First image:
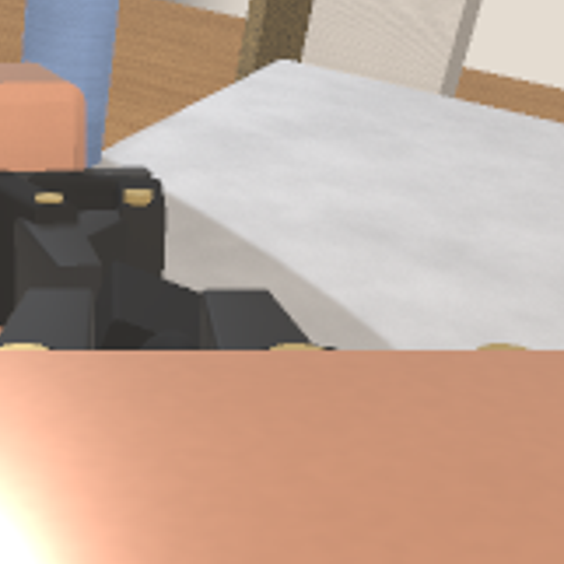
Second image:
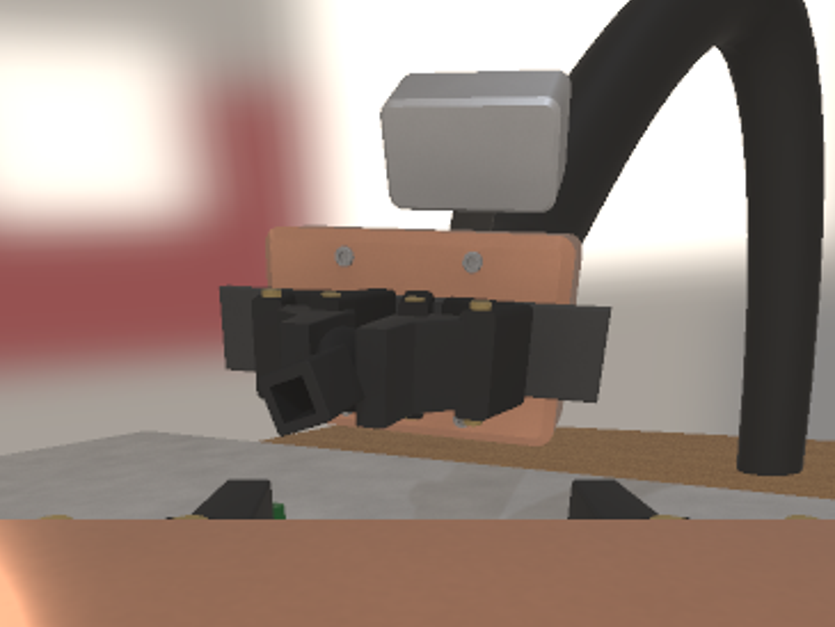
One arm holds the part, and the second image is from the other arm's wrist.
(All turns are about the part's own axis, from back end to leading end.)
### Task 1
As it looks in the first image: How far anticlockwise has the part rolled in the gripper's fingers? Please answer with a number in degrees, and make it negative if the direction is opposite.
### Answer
-22
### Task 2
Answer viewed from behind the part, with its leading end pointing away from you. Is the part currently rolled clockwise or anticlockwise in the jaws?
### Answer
Clockwise
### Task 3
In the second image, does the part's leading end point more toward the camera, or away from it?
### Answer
Toward
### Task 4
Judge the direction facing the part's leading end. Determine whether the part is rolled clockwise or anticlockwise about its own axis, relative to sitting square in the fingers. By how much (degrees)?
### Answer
Anticlockwise, 22 deg
